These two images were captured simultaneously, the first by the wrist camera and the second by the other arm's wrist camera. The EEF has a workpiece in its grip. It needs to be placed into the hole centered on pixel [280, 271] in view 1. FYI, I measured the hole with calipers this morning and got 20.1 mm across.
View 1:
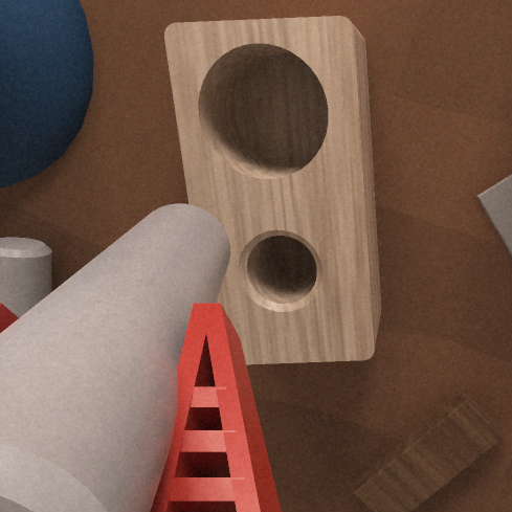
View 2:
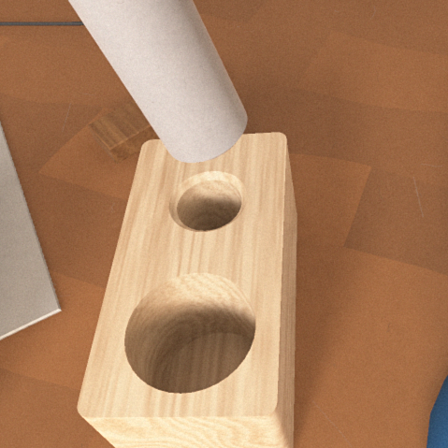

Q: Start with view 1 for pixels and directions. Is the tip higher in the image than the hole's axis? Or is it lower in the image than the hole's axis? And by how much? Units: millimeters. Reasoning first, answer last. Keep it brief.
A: Tip at (184, 247), hole at (280, 271)
Gap along the axis ≈ 41.1 mm
Pushed straight in, it lands at (235, 216)
Its miss has a component of 55.6 px up in the image
Scale that way ≈ 3.53 px/mm
Offset = 55.6 / 3.53 = 15.8 mm
So: Higher, 15.8 mm

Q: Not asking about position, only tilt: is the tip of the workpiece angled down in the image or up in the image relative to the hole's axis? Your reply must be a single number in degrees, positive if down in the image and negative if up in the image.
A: 1

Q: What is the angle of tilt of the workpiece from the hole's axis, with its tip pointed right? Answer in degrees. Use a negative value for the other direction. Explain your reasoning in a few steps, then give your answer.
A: Tip at (184, 247)
50 mm back along its center line: (138, 315)
If it were straight, that would be at (64, 321)
The difference has a component of 70.4 px right
At about 6.98 px/mm, that's 70.4 / 6.98 = 10.1 mm
Its back end leans asin(10.1 / 50) = 12° that way, so its tip points left
So: -12

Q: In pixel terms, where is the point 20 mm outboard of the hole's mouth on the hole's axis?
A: (264, 291)

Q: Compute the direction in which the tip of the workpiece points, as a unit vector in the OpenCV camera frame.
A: [-0.20, -0.29, 0.93]

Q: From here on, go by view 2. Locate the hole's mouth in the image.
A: (207, 200)

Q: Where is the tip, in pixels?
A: (210, 136)

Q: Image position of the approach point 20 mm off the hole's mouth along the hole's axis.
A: (192, 153)

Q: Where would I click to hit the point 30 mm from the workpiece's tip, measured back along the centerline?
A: (146, 24)

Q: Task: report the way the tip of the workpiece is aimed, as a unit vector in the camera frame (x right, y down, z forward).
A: [0.31, 0.59, 0.75]

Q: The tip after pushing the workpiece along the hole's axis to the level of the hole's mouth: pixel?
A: (239, 242)
